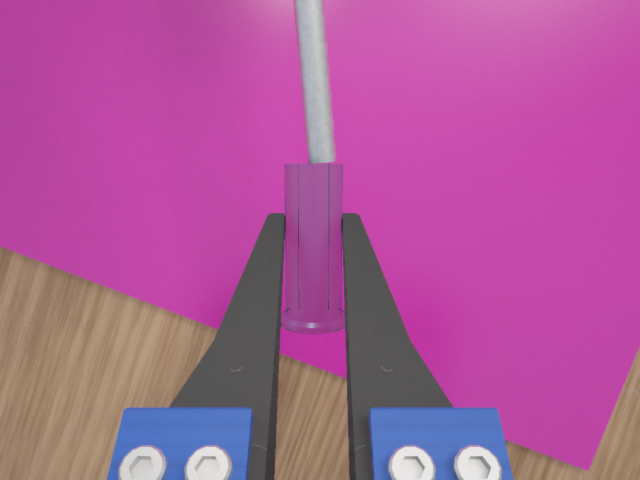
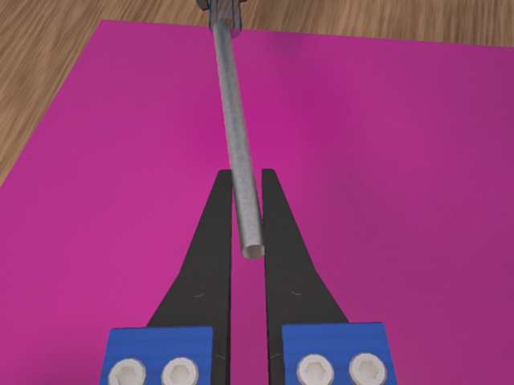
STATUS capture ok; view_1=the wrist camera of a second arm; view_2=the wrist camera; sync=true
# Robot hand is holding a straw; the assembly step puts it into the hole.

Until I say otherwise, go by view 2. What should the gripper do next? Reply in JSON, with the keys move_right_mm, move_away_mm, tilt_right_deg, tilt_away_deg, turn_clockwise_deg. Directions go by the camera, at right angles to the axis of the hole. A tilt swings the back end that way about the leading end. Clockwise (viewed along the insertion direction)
{"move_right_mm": 1.6, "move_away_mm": -0.6, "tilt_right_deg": -4, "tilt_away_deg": 5, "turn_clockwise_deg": 0}
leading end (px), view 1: (322, 161)
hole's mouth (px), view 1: (313, 163)
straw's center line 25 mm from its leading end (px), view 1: (311, 29)
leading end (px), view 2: (221, 28)
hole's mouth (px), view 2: (225, 26)
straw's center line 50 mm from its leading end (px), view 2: (234, 118)
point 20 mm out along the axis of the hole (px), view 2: (226, 61)
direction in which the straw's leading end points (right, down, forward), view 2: [-0.13, -0.76, 0.64]
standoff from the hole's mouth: 0.4 mm
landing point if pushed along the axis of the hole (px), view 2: (221, 27)
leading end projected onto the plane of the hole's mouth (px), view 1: (322, 163)
